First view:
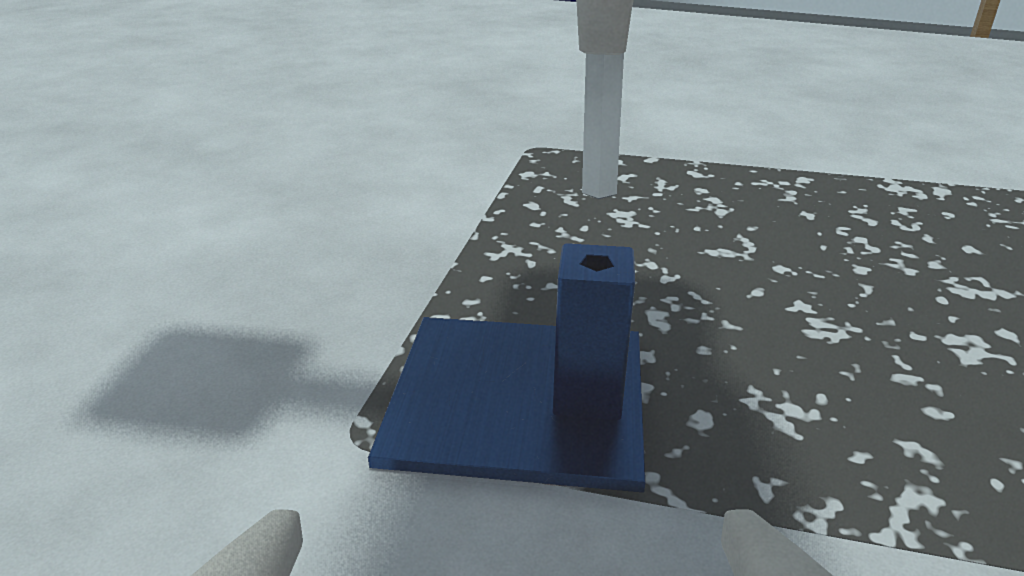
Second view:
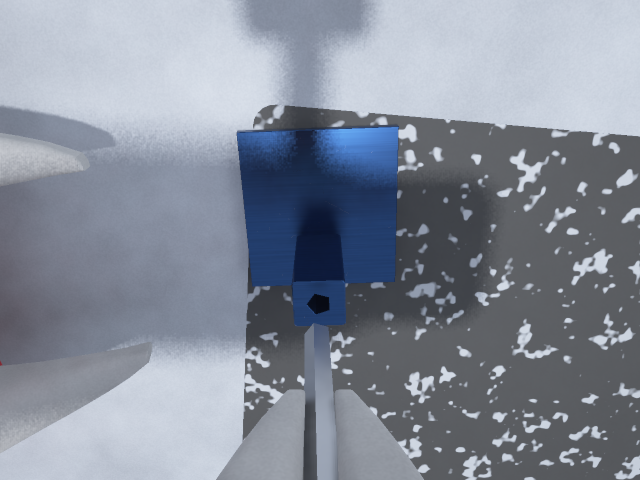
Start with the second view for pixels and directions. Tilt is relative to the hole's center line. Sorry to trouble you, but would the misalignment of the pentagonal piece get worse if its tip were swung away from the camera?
Yes
